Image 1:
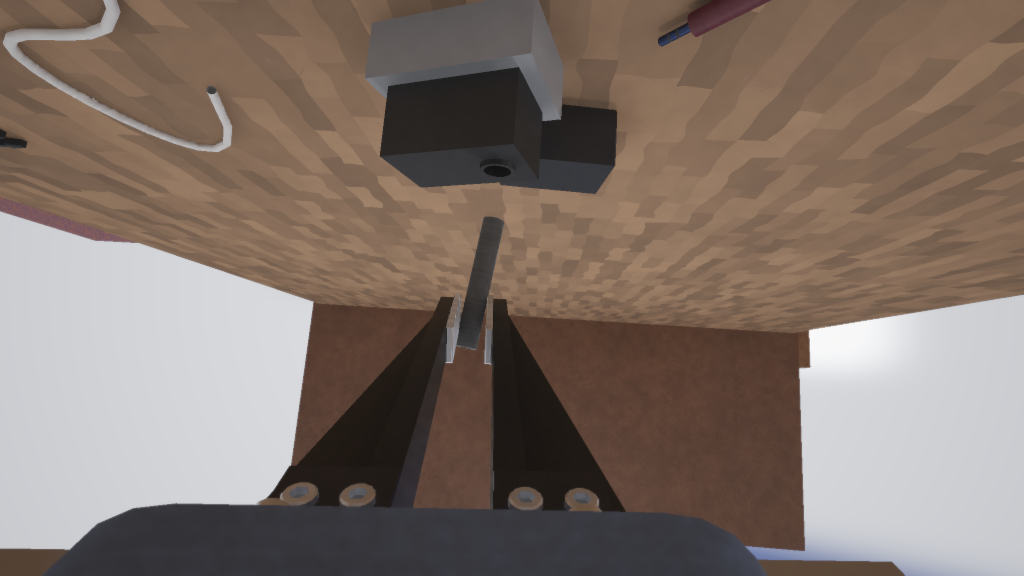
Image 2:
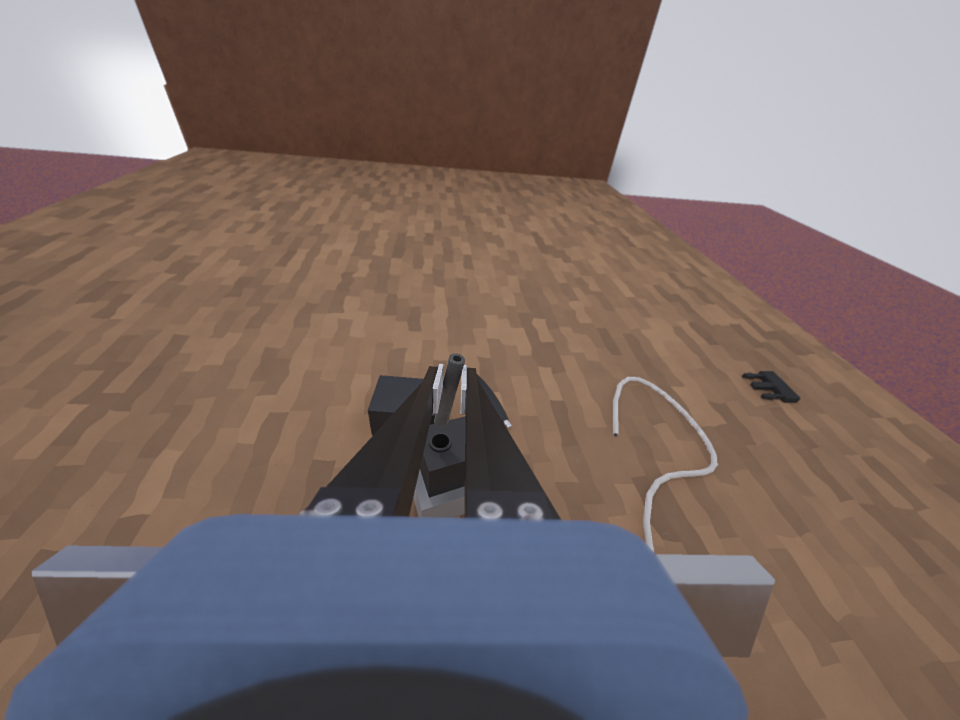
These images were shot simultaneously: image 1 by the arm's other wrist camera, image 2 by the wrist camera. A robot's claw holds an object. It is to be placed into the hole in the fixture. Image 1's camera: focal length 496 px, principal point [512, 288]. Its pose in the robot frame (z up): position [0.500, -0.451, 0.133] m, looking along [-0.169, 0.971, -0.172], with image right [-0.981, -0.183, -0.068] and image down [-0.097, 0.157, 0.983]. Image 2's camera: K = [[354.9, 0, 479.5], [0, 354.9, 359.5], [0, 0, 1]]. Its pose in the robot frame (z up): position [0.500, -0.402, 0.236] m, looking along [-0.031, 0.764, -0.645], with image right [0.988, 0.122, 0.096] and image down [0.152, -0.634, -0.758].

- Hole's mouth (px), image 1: [497, 171]
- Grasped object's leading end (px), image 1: [493, 220]
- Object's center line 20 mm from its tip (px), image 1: [482, 271]
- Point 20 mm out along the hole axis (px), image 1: [493, 221]
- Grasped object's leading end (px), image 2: [441, 421]
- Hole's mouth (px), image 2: [440, 440]
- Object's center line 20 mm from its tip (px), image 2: [447, 398]
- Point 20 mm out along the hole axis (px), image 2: [441, 419]
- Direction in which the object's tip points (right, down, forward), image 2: [-0.23, 0.74, 0.64]
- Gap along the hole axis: 20.3 mm
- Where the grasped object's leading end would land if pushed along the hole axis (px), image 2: [440, 443]
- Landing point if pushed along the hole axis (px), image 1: [497, 169]
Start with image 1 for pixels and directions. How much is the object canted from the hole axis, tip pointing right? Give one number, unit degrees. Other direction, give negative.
8
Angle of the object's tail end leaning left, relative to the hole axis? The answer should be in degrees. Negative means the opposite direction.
8
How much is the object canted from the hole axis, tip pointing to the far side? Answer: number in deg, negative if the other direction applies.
0
